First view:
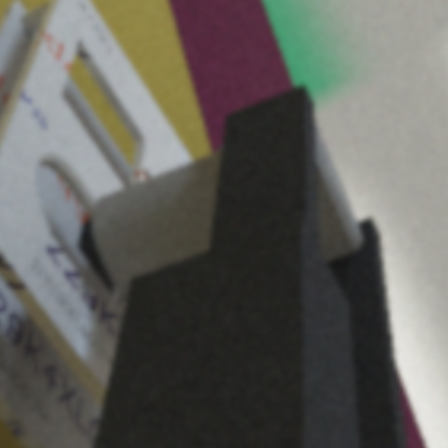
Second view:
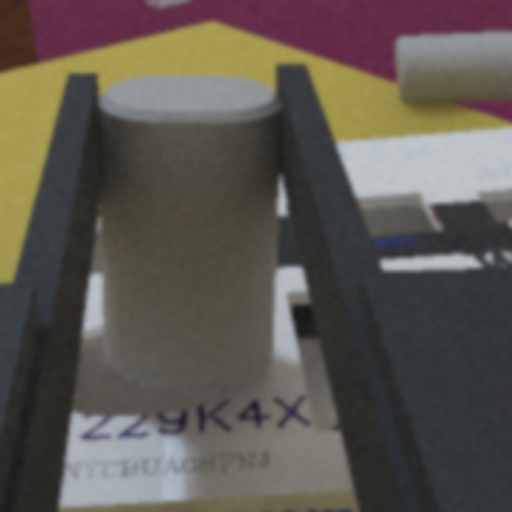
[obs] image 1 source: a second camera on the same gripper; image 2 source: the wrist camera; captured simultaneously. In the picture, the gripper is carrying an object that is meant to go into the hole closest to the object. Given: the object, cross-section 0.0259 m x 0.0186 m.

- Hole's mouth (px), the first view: (83, 229)
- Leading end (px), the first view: (120, 263)
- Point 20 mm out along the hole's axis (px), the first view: (179, 183)
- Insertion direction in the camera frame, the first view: [-0.88, 0.44, 0.19]
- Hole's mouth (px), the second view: (140, 364)
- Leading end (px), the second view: (188, 355)
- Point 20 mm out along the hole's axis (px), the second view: (126, 251)
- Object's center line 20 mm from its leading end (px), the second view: (188, 235)
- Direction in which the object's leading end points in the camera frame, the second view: [0.01, 0.96, 0.27]
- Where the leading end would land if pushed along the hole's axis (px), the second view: (190, 374)
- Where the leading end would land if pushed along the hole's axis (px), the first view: (104, 271)
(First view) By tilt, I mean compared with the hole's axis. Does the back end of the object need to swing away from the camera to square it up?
No
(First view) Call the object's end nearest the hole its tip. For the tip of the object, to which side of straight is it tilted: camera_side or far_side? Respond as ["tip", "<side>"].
["tip", "camera_side"]
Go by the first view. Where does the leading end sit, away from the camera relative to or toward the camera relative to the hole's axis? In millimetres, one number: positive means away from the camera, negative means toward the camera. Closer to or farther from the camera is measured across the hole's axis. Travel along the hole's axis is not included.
0.7
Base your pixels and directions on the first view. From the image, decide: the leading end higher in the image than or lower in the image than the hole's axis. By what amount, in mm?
8.4 mm lower
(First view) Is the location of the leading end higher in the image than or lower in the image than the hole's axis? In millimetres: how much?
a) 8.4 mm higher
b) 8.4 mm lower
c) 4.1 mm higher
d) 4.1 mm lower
b
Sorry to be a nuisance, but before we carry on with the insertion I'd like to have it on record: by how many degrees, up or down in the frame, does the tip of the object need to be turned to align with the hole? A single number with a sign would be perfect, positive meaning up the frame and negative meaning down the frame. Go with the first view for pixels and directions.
-4.3°
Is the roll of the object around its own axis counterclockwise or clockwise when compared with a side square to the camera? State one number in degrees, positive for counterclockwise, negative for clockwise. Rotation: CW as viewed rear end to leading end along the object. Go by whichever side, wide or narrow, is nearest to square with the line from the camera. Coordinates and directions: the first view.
30.8
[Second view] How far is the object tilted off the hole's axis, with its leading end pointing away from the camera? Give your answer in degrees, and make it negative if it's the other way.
-1.0
